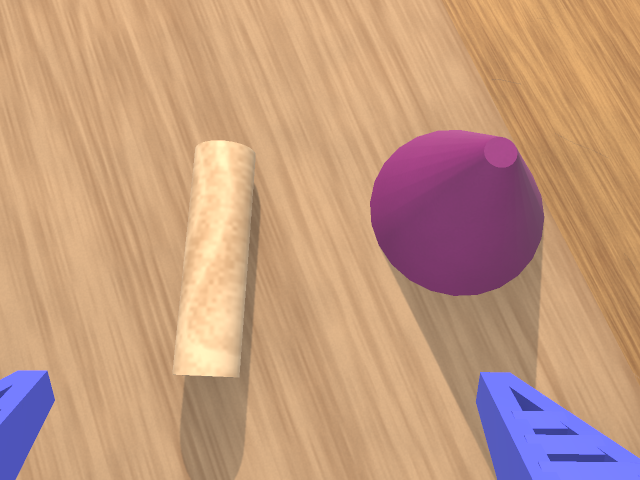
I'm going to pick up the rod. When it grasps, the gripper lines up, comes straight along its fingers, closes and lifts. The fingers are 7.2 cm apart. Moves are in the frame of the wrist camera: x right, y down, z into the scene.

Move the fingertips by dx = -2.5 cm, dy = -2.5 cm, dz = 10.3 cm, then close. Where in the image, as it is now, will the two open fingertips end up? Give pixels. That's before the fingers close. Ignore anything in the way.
[117, 239] and [324, 240]

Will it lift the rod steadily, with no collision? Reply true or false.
true

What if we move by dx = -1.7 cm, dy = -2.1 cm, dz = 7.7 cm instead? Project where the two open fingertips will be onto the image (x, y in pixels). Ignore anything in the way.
[113, 251] and [351, 251]

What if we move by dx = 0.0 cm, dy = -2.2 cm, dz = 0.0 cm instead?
[51, 256] and [477, 257]

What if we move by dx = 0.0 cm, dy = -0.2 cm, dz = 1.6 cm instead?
[90, 354] and [454, 355]

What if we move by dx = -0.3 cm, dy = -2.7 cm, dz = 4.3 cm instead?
[120, 228] and [416, 229]

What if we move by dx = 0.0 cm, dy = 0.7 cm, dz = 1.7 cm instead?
[91, 398] and [454, 400]
